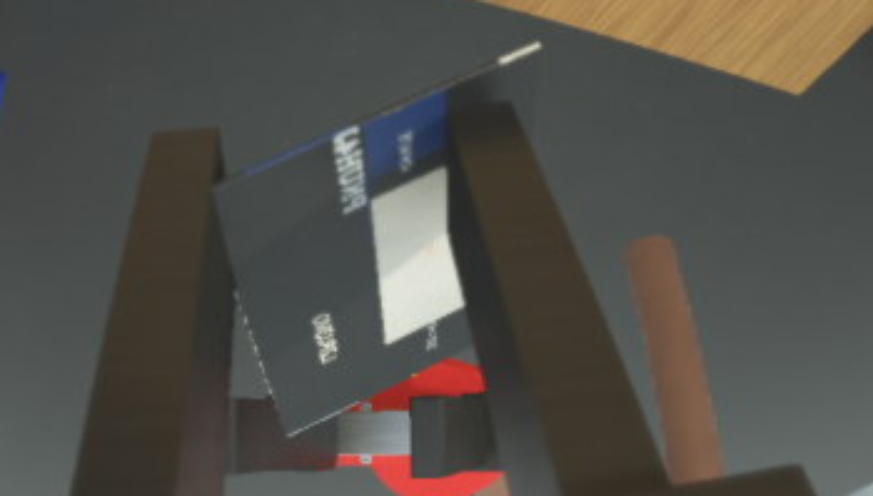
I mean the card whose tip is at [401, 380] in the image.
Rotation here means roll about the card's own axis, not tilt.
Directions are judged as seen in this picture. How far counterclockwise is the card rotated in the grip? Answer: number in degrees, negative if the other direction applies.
+22

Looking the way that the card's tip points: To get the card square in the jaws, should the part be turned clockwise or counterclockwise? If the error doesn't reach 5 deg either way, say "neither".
clockwise

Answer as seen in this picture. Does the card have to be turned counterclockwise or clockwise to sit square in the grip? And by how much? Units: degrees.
clockwise, 22 deg

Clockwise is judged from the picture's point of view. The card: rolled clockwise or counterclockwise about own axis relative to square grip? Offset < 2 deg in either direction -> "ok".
counterclockwise
